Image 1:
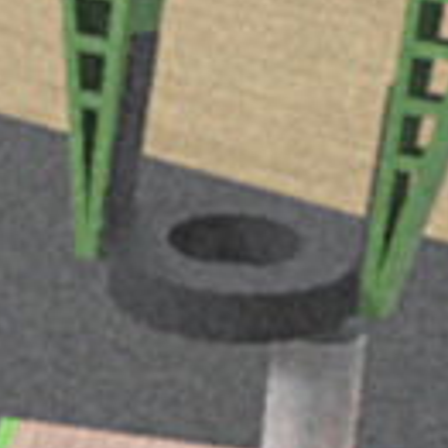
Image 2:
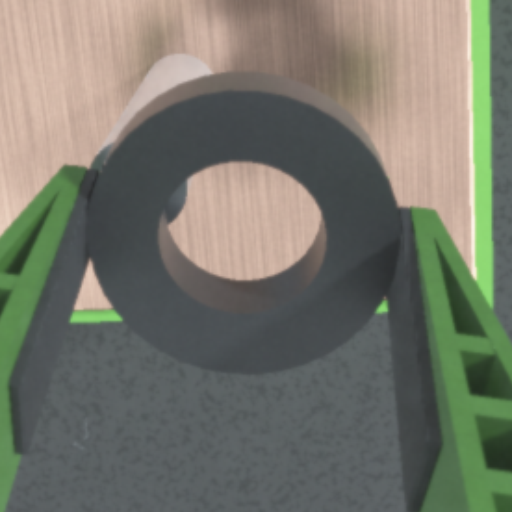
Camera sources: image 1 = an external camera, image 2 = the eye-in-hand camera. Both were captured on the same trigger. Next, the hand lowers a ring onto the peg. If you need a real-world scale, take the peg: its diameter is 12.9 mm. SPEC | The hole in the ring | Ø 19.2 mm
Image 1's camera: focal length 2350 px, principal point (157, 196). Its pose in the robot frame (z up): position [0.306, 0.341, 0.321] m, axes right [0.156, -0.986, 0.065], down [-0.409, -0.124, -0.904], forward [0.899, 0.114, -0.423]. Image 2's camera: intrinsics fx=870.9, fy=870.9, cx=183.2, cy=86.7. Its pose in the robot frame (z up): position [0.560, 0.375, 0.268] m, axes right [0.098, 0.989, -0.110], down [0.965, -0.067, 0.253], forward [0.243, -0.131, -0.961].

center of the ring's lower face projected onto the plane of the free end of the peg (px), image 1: (231, 300)
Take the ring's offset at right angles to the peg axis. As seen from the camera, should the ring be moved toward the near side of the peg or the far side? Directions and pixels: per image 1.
near
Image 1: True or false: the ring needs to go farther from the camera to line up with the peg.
False
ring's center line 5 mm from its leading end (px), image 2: (242, 228)
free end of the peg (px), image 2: (137, 186)
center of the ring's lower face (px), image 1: (232, 290)
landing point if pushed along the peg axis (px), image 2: (243, 205)
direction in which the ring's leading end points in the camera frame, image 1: [-0.05, 0.92, 0.38]
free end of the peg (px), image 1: (320, 323)
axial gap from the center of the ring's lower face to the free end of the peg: 1.5 mm
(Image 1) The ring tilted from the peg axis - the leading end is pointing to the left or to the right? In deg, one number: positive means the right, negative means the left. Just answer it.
1
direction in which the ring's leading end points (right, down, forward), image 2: [0.08, -0.29, 0.95]
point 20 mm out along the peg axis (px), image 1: (334, 193)
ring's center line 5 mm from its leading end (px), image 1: (234, 258)
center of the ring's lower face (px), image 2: (242, 210)
